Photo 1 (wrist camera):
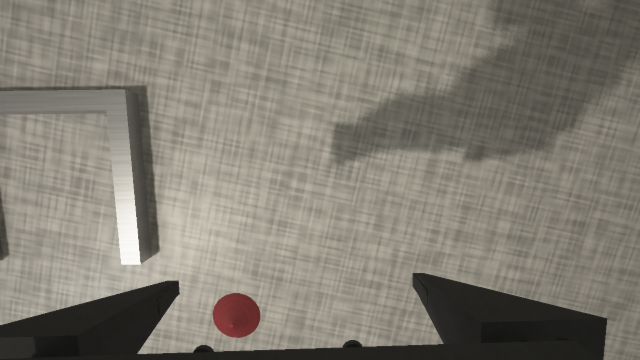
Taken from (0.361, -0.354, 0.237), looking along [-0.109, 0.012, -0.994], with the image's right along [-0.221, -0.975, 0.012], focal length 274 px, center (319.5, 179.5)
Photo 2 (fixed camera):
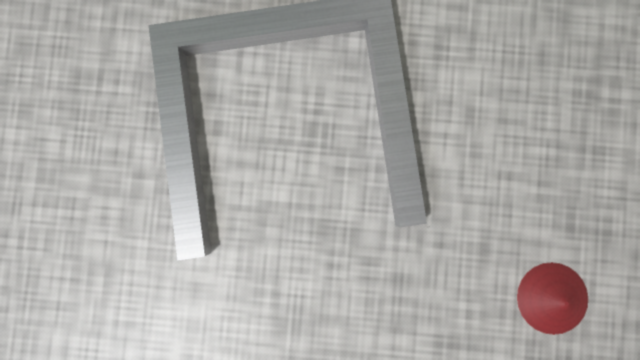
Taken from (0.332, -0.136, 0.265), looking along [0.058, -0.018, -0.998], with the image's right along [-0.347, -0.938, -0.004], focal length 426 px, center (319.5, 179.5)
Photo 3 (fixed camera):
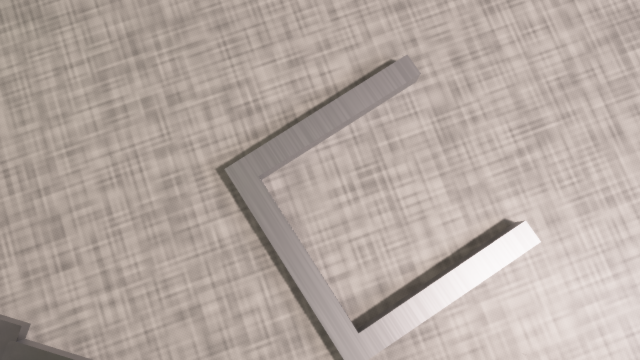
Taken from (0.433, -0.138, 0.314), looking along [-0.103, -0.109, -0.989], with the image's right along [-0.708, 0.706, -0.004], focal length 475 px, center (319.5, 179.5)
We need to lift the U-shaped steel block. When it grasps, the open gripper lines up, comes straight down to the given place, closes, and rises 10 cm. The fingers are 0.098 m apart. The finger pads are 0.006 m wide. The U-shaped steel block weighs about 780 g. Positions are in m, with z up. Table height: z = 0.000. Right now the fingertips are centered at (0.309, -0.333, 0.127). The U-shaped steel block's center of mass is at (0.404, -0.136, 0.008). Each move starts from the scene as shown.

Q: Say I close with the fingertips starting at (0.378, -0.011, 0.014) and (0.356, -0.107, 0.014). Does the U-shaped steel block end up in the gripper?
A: No.

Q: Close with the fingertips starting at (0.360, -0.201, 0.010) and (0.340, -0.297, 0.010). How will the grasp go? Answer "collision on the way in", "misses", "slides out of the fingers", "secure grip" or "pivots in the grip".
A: collision on the way in

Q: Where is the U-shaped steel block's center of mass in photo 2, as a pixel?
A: (282, 96)

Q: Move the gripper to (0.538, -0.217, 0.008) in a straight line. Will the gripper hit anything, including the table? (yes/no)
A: no
